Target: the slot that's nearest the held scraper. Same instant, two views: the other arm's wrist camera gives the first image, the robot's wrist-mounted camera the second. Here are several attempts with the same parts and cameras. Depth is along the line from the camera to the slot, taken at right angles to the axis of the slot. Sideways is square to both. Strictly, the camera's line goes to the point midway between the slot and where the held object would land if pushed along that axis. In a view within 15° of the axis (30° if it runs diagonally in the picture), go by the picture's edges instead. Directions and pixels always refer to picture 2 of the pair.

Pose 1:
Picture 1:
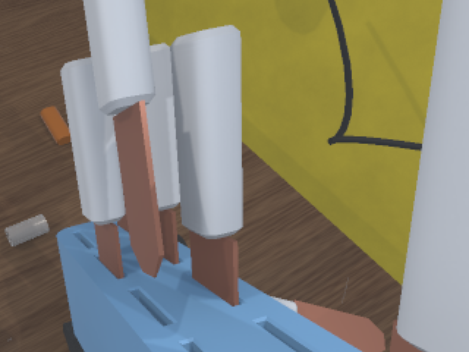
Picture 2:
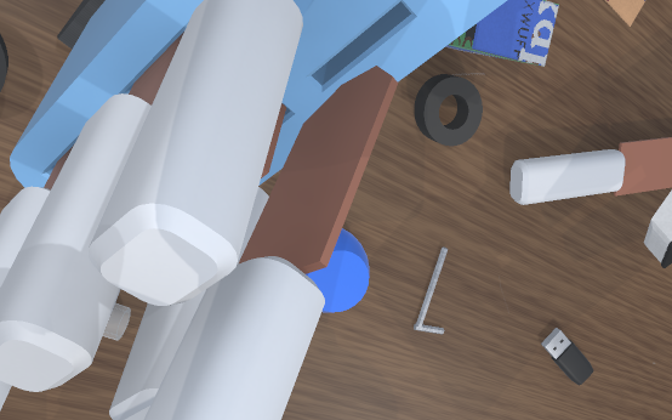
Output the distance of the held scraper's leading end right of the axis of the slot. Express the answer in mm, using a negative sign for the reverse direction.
1.3

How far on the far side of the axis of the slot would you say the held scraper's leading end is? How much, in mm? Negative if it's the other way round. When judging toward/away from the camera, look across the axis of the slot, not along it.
-1.6

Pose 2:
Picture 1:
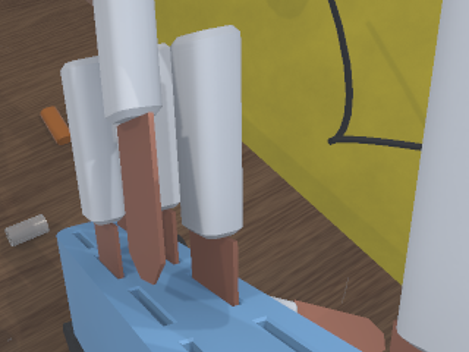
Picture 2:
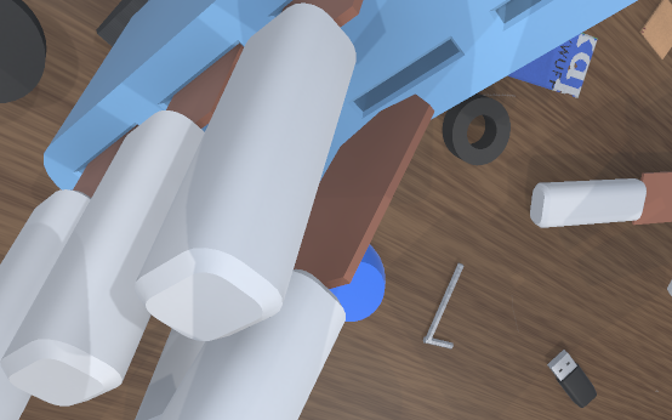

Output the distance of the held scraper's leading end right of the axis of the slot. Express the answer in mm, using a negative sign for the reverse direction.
0.1

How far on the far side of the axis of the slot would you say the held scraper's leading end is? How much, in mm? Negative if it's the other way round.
-0.2

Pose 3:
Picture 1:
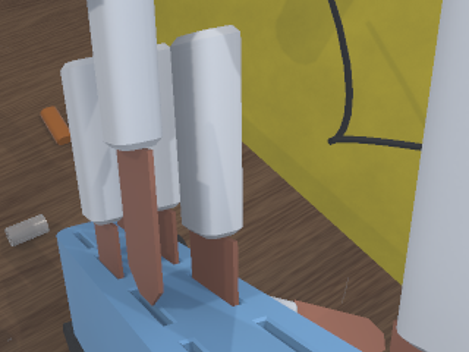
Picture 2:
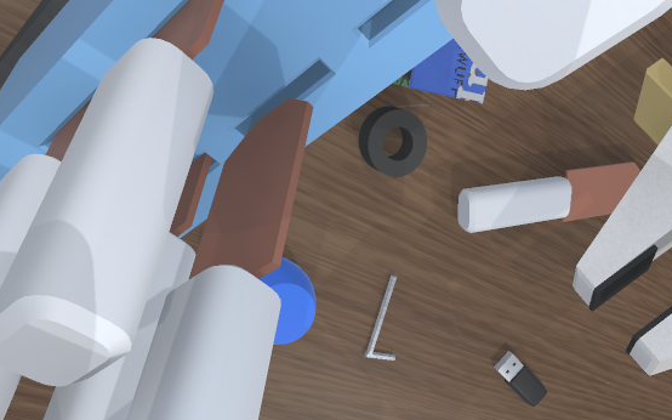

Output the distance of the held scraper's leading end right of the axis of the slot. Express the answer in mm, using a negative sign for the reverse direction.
-0.9

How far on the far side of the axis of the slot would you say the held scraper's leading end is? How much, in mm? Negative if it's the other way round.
1.9

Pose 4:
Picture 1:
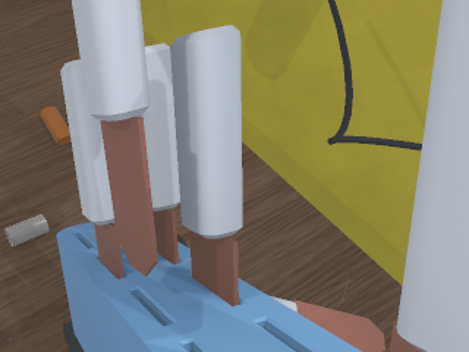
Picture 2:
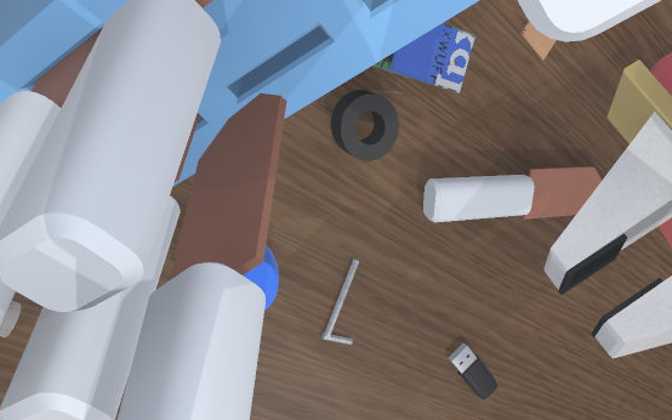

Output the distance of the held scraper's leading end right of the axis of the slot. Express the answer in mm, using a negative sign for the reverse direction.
-3.7

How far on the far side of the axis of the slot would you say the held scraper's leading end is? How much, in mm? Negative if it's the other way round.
5.5
